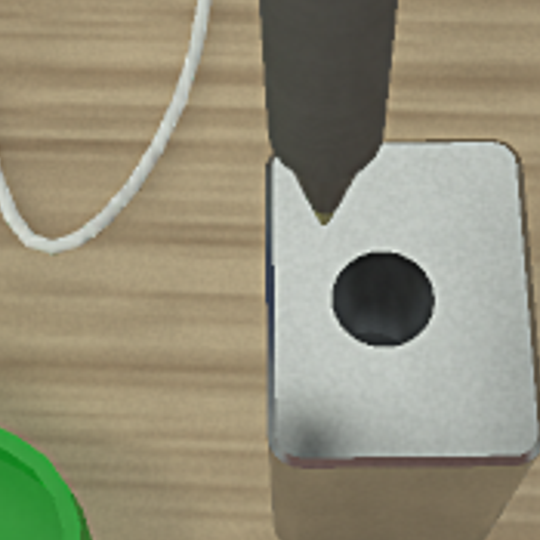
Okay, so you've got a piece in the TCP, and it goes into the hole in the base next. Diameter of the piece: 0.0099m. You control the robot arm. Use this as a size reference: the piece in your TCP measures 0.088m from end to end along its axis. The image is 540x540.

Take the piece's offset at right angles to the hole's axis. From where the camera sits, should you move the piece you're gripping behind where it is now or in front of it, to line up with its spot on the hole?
Behind
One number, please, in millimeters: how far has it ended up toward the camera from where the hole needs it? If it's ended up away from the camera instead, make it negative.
+4 mm
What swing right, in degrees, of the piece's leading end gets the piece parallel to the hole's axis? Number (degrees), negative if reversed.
-1
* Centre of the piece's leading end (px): (324, 221)
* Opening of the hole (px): (383, 298)
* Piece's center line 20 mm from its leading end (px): (325, 131)
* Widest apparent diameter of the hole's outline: 103 px
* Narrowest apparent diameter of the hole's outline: 95 px
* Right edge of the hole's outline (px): (434, 304)
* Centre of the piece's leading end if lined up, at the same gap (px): (400, 190)
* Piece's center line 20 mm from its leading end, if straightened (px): (328, 127)
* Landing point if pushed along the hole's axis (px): (319, 325)
